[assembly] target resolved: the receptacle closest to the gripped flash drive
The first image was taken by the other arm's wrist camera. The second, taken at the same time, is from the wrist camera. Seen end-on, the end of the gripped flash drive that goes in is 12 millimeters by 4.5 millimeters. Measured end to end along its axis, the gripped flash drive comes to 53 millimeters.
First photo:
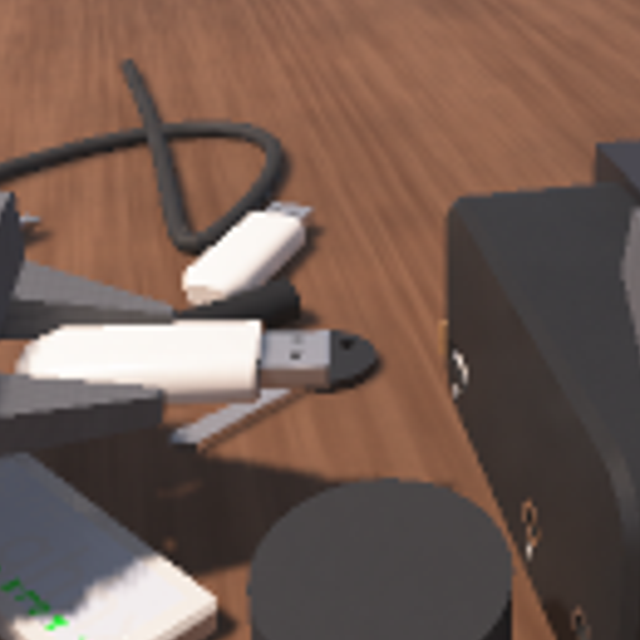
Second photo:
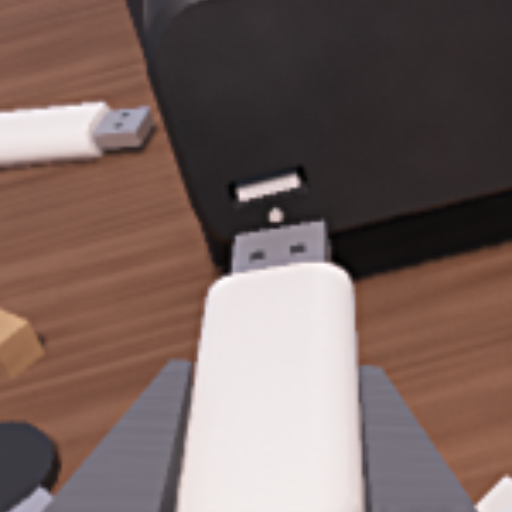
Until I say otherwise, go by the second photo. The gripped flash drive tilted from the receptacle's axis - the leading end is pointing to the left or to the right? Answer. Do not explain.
Right
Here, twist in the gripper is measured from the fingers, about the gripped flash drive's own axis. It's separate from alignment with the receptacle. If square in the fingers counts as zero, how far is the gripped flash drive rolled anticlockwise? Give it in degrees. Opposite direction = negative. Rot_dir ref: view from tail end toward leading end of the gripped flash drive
14
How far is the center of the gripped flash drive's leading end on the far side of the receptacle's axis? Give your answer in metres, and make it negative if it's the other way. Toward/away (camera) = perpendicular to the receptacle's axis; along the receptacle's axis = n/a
-0.0050
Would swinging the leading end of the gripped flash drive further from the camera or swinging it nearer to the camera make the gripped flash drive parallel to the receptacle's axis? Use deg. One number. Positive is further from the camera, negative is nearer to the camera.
0
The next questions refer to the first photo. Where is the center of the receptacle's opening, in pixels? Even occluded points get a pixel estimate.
(458, 365)
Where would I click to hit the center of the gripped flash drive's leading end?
(330, 358)
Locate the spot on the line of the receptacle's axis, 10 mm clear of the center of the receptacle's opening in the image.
(403, 371)
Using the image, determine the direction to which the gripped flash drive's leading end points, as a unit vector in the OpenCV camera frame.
[1.00, -0.03, 0.05]
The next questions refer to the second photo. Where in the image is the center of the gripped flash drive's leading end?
(283, 240)
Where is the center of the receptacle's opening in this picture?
(268, 187)
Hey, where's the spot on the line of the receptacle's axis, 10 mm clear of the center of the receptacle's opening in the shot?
(275, 221)
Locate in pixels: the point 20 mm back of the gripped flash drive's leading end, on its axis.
(278, 339)
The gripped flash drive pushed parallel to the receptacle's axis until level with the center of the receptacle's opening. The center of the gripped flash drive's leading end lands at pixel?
(264, 158)
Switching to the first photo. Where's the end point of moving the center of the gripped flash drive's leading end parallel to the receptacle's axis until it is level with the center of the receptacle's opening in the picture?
(459, 342)
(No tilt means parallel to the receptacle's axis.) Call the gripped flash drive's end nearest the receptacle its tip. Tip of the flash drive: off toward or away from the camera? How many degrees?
Toward, 8°
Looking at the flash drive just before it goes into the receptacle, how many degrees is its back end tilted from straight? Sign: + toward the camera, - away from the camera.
-8°
